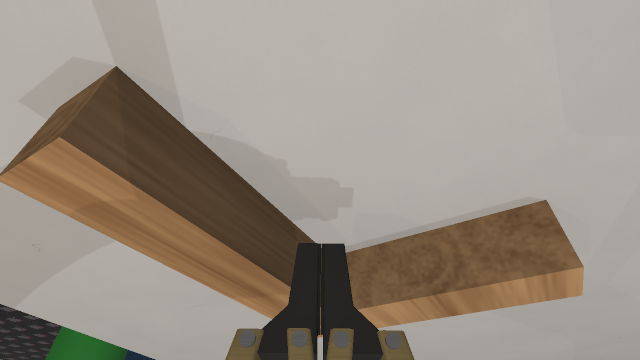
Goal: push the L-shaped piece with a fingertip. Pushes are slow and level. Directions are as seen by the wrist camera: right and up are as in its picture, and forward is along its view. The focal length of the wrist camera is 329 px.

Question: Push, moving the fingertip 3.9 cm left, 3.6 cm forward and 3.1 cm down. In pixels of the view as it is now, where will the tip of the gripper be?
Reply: (242, 302)

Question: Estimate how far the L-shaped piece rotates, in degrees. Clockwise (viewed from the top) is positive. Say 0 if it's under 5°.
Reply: -20

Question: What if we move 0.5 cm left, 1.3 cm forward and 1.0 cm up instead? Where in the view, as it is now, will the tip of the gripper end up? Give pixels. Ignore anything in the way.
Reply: (309, 226)

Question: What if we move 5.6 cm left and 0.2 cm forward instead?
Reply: (176, 256)
